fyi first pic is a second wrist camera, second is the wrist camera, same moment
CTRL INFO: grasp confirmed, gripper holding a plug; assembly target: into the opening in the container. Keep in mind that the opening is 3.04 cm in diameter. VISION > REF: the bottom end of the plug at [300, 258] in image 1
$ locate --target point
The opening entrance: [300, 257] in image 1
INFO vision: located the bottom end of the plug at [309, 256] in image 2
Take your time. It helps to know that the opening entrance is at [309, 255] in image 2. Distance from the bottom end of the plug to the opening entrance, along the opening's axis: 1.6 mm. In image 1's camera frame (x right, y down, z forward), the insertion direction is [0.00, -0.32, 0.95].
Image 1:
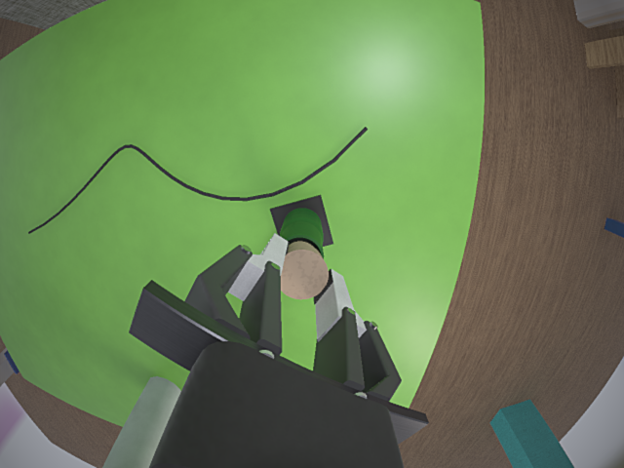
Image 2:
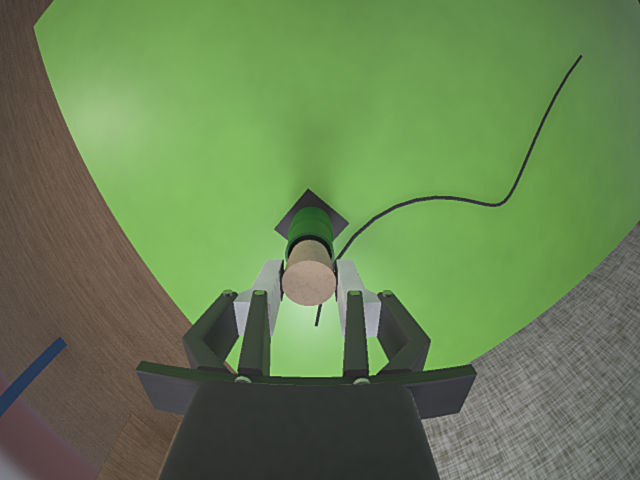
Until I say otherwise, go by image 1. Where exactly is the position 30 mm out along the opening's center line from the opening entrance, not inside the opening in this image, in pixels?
[298, 276]
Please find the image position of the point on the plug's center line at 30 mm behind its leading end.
[301, 273]
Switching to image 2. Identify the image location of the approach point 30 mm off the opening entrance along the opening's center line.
[308, 274]
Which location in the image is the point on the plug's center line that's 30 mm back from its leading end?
[309, 281]
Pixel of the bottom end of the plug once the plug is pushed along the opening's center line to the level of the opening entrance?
[309, 256]
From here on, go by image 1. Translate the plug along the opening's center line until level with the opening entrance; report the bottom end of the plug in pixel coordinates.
[300, 257]
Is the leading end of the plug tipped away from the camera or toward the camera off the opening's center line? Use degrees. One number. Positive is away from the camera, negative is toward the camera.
+6.2
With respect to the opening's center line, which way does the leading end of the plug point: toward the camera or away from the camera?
Away
